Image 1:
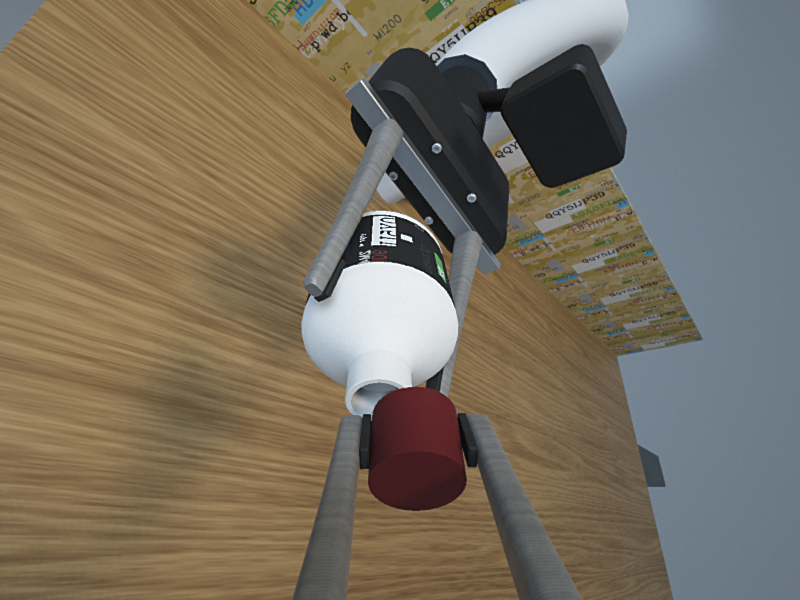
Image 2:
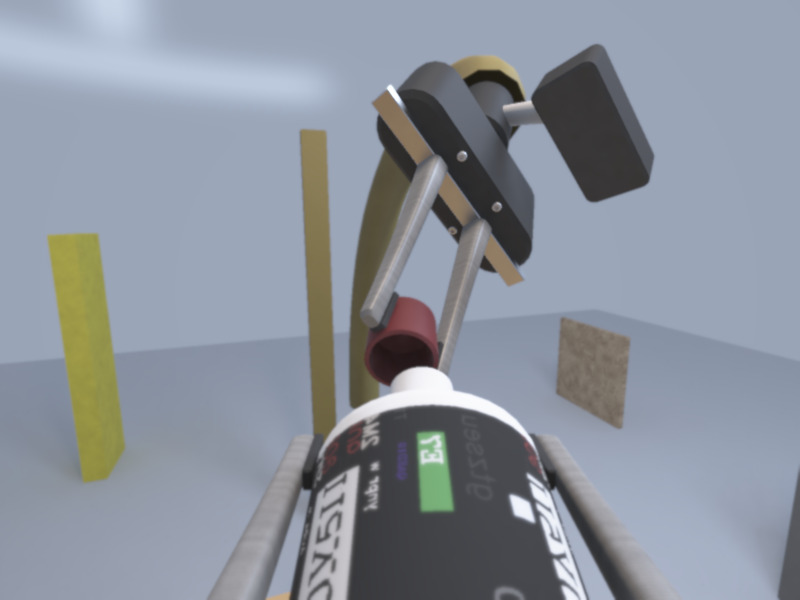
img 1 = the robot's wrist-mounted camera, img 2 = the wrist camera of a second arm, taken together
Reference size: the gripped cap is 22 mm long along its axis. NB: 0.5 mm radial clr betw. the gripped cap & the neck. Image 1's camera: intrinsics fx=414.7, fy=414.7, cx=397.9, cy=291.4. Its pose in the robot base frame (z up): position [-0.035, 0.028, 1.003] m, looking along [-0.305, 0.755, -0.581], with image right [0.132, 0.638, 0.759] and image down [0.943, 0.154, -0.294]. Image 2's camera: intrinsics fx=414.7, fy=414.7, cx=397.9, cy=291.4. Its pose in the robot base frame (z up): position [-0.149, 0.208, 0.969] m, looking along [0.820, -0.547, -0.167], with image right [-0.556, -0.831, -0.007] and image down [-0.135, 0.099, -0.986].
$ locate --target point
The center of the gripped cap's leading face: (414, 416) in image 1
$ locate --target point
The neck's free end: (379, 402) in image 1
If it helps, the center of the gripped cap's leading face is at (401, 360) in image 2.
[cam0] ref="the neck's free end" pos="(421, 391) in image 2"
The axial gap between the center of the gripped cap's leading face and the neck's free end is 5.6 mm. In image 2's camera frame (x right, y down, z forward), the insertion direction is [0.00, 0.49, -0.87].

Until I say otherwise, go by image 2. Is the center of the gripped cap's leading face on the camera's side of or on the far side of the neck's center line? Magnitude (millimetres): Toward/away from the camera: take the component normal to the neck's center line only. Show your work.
Image 2: leading end at (401, 360), neck at (421, 391)
Image 1: leading end at (414, 416), neck at (379, 402)
Let g be the gap along the axis, d the offset away from image 2's camera, and s the offset to the right in image 2
s ≈ -6.3 mm
In image 2 it looks 10.3 mm out along the axis: 0.68 g - 0.73 d - 0.02 s = 10.3
In image 1 it looks 4.0 mm out along the axis: 0.75 g + 0.4 d - 0.53 s = 4.0
Solving: g = 5.6 mm, d = -8.8 mm
=> 8.8 mm to the camera's side
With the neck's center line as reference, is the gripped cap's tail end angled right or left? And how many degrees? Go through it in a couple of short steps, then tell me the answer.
Leading end at (401, 360)
20 mm back along its center line: (402, 327)
If it were straight, that would be at (401, 327)
The difference has a component of 1.8 px right
At about 2.61 px/mm, that's 1.8 / 2.61 = 0.7 mm
Its tail end leans asin(0.7 / 20) = 2° that way, so its leading end points left
=> 2 degrees right
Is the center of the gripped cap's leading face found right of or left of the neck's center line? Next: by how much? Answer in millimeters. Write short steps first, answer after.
Leading end at (401, 360), neck at (421, 391)
Gap along the axis ≈ 5.6 mm
Pushed straight on, it lands at (401, 371)
Its miss has a component of 18.8 px left
Scale that way ≈ 2.99 px/mm
Offset = 18.8 / 2.99 = 6.3 mm
=> 6.3 mm left
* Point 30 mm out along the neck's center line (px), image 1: (377, 494)
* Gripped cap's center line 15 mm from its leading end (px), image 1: (416, 459)
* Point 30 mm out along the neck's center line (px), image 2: (417, 338)
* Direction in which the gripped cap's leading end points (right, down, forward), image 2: [-0.03, 0.49, -0.87]
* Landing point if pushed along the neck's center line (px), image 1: (413, 402)
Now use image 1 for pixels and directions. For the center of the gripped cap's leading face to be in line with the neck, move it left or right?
Left
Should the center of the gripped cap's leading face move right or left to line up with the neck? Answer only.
Left
